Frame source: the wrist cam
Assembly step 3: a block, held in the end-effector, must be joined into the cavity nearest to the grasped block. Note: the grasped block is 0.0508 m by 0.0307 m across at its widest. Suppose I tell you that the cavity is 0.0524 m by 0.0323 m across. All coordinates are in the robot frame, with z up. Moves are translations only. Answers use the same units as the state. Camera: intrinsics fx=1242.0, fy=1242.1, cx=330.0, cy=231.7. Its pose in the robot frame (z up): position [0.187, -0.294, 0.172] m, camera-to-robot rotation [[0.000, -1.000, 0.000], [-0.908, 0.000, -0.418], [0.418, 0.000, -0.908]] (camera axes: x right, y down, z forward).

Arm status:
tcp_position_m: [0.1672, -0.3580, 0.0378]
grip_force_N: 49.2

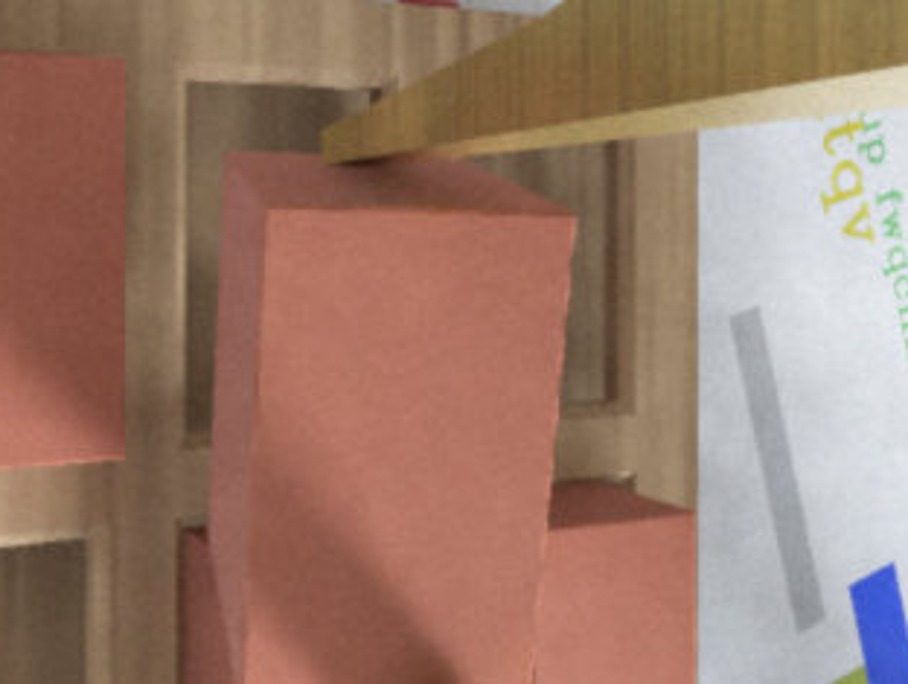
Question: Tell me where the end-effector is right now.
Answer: [0.1672, -0.3580, 0.0378]
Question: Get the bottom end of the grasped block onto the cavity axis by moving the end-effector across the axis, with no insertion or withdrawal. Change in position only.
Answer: [0.0118, -0.0050, 0.0000]
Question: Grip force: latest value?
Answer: 49.2 N
